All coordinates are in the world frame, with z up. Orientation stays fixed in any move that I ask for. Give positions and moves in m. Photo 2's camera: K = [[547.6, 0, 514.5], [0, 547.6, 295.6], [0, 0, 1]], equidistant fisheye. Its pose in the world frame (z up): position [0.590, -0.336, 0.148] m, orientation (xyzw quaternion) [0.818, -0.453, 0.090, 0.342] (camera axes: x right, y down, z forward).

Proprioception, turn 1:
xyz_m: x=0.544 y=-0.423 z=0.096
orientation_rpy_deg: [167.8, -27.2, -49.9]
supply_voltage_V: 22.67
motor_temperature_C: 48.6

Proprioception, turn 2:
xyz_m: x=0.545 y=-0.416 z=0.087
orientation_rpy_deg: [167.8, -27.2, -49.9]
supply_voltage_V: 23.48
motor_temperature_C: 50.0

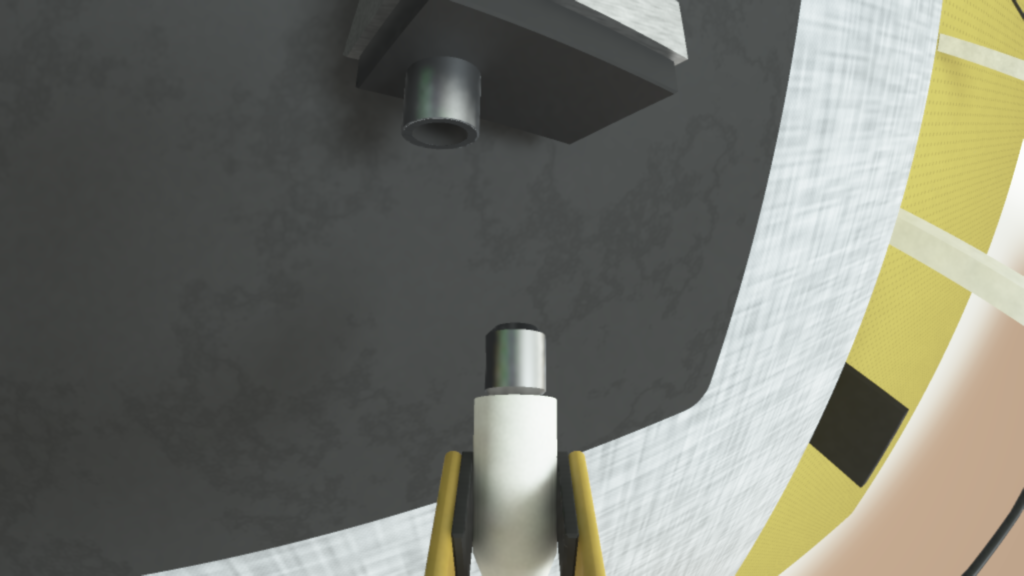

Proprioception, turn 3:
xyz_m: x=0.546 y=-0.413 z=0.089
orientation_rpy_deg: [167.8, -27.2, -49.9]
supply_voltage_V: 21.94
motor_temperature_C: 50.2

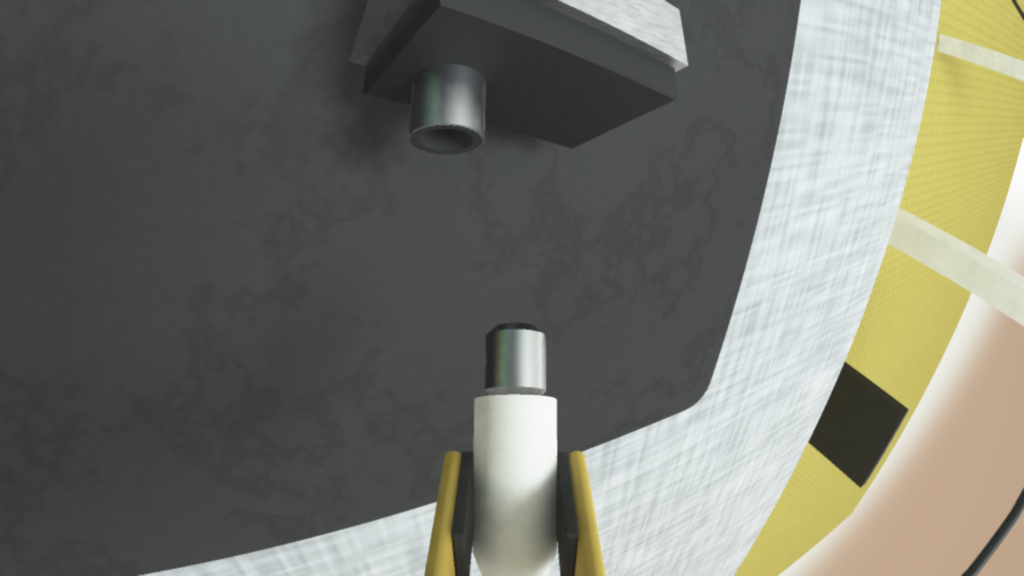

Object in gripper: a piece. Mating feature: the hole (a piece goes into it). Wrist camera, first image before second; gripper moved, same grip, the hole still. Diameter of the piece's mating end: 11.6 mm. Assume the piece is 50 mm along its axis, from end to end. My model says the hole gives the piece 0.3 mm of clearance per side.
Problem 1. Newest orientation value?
[167.8, -27.2, -49.9]
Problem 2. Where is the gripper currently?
x=0.546 y=-0.413 z=0.089
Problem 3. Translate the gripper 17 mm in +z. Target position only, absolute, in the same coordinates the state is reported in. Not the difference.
x=0.546 y=-0.413 z=0.106
